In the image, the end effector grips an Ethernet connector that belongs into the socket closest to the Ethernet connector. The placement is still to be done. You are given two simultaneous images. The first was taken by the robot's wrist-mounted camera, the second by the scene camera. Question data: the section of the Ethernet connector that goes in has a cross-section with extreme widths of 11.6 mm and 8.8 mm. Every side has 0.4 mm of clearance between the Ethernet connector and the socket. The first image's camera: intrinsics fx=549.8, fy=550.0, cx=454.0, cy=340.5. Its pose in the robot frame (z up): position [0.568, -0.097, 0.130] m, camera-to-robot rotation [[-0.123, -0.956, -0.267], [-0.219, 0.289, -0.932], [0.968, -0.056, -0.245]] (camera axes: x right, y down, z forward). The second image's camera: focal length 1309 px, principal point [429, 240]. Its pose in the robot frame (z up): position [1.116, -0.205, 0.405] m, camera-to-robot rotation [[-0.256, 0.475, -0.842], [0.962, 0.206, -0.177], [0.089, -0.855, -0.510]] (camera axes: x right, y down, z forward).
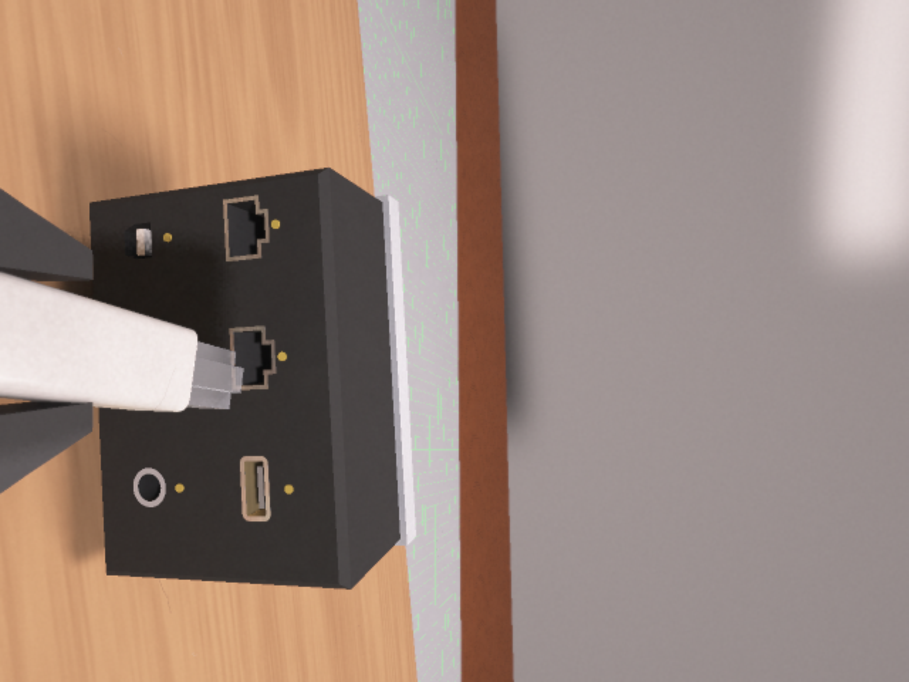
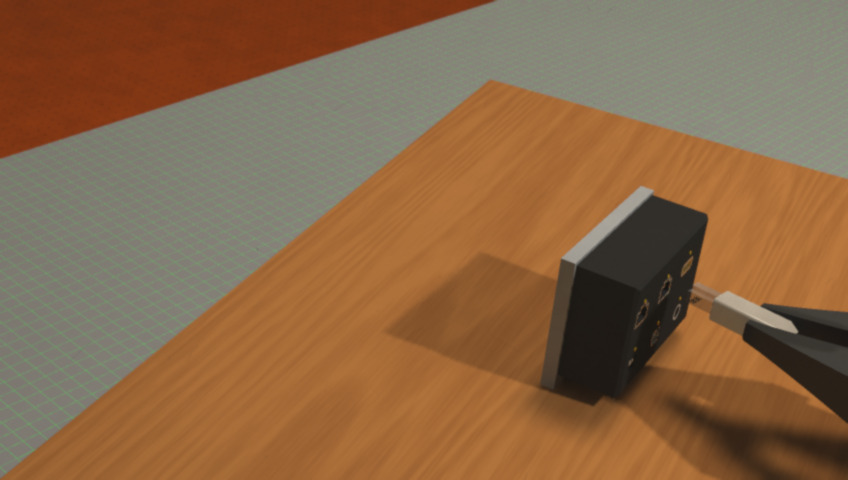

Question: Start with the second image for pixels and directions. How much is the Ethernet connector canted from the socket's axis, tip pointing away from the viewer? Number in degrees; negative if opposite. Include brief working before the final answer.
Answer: If it were straight, the Ethernet connector would be seen about 77° from end-on
It's seen about 67° from end-on
Its rear end leans 77 - 67 = 10° toward the viewer, so its tip points away from the viewer
Answer: 10

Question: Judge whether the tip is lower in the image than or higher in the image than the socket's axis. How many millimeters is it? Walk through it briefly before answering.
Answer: Tip at [692, 292], socket at [665, 290]
Gap along the axis ≈ 13.1 mm
Pushed straight in, it lands at [668, 283]
Its miss has a component of 7.7 px toward the top of the picture
Scale that way ≈ 1.96 px/mm
Offset = 7.7 / 1.96 = 3.9 mm
Answer: Higher, 3.9 mm

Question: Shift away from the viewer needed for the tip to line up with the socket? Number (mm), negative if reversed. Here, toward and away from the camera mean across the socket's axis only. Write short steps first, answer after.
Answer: The second image: tip at [692, 292], socket at [665, 290]
The first image: tip at [219, 380], socket at [248, 358]
Let g be the gap along the axis, d the offset away from the second image's camera, and s the offset downward in the second image
s ≈ -3.9 mm
In the second image it looks 13.3 mm out along the axis: 0.97 g + 0.24 d = 13.3
In the first image it looks 4.2 mm across the axis (down is positive): 0.85 d - 0.53 s = 4.2
Solving: g = 13.1 mm, d = 2.5 mm
Answer: -2.5

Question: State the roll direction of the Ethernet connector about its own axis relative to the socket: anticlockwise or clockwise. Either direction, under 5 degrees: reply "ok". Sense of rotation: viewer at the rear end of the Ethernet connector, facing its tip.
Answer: ok

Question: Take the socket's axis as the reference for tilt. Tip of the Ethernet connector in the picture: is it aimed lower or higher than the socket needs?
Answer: higher

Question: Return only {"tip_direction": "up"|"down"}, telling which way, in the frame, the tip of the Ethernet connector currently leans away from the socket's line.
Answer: {"tip_direction": "up"}

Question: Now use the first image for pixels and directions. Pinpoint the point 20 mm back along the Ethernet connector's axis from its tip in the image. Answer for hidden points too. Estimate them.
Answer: [142, 365]

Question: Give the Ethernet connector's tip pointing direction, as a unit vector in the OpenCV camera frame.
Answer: [0.24, 0.19, 0.95]

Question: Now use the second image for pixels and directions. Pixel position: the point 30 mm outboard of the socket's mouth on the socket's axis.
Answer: [720, 311]

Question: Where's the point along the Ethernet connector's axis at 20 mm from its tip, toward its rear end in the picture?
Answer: [726, 309]

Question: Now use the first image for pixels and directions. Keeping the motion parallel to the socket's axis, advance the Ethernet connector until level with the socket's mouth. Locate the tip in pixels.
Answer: [257, 376]

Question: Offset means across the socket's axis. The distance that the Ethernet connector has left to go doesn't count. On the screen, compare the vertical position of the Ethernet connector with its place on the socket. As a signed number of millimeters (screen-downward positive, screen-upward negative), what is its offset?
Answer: +4.2 mm
